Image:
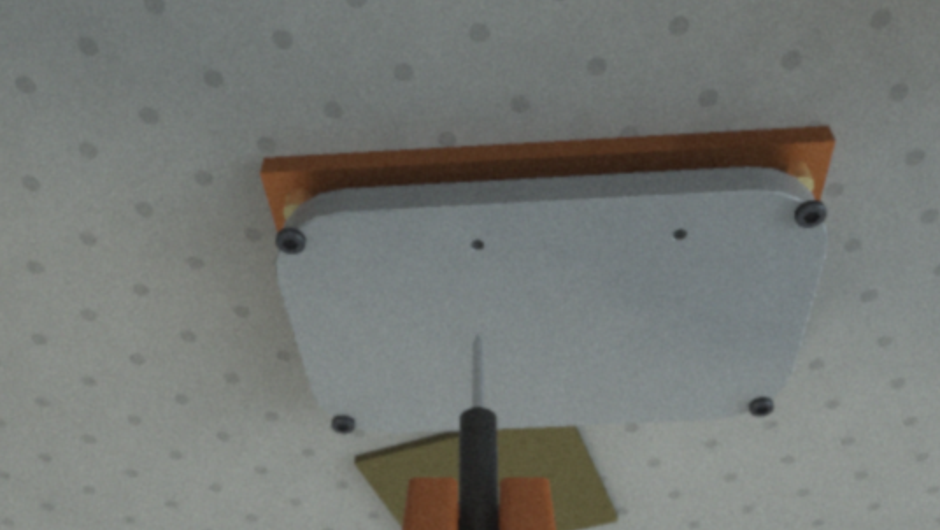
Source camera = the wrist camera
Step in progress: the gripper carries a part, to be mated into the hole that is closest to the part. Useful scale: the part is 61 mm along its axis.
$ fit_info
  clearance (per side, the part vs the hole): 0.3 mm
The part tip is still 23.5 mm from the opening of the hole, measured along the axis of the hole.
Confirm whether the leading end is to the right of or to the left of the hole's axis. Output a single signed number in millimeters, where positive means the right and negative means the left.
+0.1
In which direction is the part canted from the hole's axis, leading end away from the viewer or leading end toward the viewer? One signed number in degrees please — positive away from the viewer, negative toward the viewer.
0.0
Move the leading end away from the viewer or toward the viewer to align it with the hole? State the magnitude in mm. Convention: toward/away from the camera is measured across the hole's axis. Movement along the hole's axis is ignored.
0.0 mm
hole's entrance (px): [477, 245]
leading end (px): [477, 333]
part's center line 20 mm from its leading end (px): [478, 422]
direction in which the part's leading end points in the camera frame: [0.00, -0.75, 0.67]
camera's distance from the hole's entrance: 18.0 cm
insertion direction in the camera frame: [0.00, -0.75, 0.67]
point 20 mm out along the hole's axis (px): [477, 319]
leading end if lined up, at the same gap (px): [477, 333]
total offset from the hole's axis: 0.1 mm
